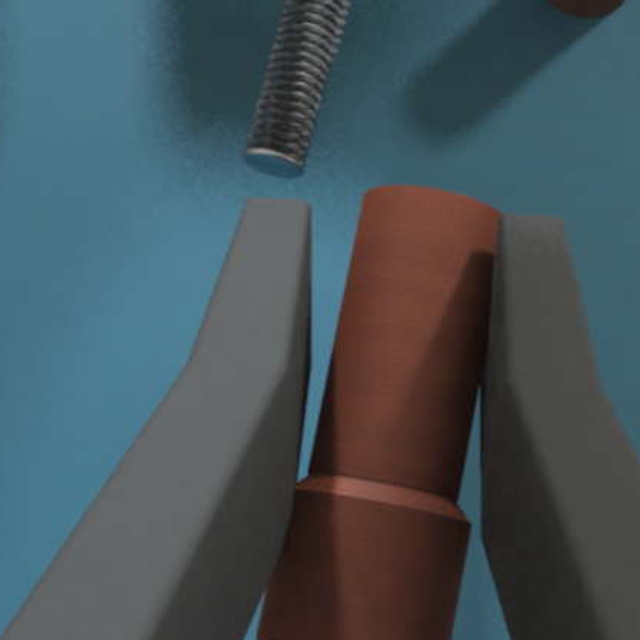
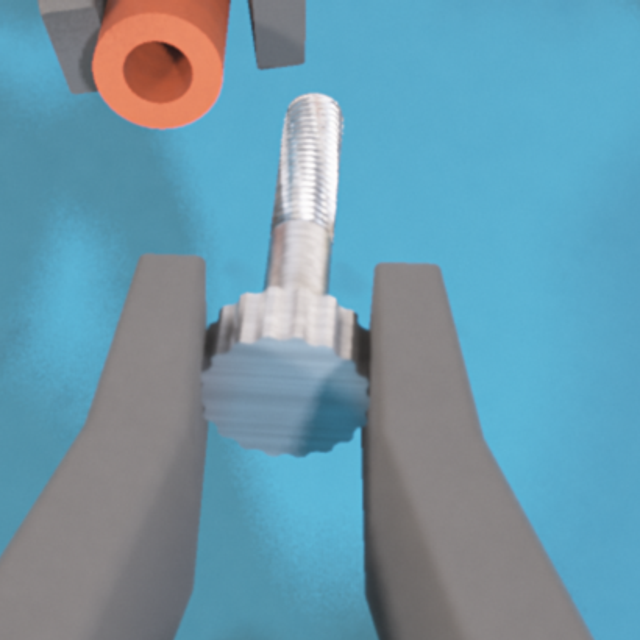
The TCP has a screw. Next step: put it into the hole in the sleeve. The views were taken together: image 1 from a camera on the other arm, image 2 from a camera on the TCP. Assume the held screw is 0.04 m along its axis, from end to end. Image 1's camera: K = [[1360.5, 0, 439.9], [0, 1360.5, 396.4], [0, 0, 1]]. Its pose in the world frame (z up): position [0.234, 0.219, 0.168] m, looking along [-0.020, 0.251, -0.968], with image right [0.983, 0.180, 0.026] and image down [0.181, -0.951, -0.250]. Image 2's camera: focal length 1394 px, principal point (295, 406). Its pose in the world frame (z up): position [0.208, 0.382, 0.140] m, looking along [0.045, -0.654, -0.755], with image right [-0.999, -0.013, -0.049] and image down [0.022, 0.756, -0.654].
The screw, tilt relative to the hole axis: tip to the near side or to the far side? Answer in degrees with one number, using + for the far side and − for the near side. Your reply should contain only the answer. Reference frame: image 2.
-3

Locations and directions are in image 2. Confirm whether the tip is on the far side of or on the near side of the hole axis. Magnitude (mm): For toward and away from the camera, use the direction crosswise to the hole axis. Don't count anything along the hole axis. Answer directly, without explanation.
1.6 mm to the far side

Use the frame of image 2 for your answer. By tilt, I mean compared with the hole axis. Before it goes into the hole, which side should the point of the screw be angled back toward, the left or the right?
It should be angled back toward the left.

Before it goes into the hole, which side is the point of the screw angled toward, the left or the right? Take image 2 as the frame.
It's angled toward the right.
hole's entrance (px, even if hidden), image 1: (435, 211)
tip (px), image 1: (272, 166)
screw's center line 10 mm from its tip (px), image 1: (300, 67)
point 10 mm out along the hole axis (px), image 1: (456, 104)
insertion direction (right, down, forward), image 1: [-0.18, 0.97, -0.15]
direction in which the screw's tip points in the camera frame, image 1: [-0.24, 0.95, -0.20]
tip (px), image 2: (314, 116)
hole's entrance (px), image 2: (157, 72)
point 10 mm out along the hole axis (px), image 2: (148, 126)
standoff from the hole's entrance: 2.6 mm
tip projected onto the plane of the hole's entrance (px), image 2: (314, 102)
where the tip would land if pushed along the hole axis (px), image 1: (266, 193)
